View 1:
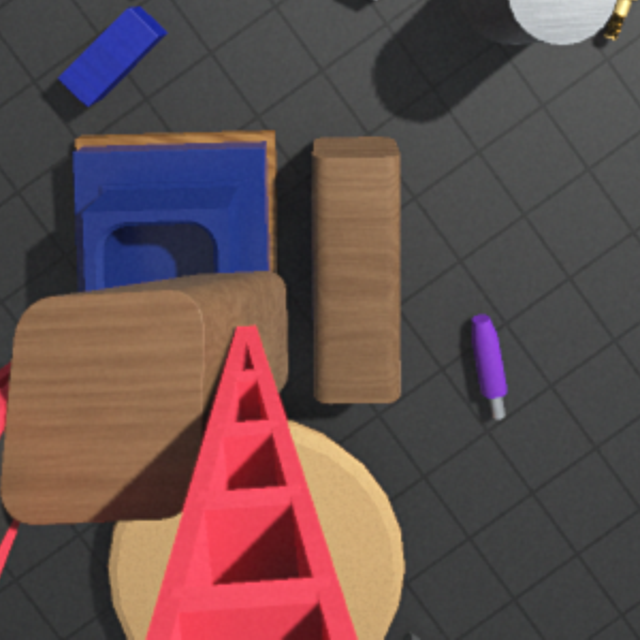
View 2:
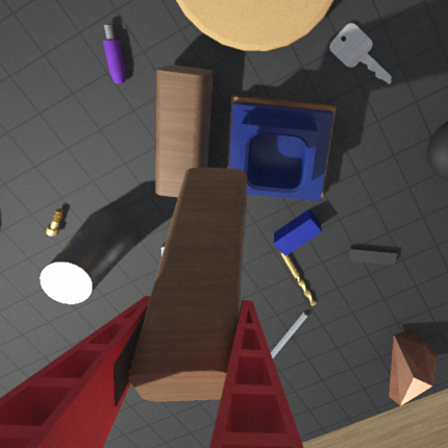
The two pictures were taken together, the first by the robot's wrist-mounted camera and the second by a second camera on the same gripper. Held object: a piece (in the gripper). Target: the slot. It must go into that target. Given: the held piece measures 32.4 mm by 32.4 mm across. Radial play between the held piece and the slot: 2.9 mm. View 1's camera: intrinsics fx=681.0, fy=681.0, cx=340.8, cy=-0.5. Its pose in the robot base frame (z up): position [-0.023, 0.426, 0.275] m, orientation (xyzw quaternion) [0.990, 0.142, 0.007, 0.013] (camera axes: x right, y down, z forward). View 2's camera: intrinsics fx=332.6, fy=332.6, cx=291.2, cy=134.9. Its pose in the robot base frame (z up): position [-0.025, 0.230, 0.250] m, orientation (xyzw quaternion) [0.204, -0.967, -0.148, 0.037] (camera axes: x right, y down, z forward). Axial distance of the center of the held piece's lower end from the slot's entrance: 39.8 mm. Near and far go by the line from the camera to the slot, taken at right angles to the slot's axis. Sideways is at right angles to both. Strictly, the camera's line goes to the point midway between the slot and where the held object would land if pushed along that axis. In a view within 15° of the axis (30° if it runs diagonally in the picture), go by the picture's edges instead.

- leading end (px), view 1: [230, 333]
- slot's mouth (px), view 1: [157, 282]
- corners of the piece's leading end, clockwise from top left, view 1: [176, 275], [285, 269], [288, 395], [173, 401]
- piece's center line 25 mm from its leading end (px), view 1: [208, 346]
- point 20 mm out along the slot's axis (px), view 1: [141, 310]
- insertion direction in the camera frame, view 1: [-0.01, -0.03, 1.00]
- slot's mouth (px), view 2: [276, 163]
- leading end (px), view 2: [217, 188]
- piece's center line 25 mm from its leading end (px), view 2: [210, 227]
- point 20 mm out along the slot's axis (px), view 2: [275, 175]
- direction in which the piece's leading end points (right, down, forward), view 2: [-0.05, -0.63, 0.77]
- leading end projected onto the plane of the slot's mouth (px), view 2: [229, 161]
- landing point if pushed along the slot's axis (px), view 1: [248, 273]

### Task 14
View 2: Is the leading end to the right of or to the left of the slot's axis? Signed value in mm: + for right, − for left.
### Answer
-30.4

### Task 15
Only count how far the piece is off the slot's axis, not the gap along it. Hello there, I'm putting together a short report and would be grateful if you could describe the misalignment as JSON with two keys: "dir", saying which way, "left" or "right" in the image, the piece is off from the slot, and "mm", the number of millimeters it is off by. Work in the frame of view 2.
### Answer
{"dir": "left", "mm": 30.4}

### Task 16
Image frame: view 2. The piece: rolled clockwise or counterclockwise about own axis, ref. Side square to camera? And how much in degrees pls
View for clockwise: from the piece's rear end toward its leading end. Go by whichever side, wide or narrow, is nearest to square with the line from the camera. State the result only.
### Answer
10° counterclockwise

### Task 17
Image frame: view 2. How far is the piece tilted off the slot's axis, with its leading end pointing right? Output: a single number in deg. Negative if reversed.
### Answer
-8

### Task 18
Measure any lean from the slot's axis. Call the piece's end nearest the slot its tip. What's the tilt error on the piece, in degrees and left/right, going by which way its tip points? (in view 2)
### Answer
8° left

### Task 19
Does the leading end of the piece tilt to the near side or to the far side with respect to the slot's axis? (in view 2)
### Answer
near side

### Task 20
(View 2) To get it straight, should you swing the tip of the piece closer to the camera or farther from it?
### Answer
farther
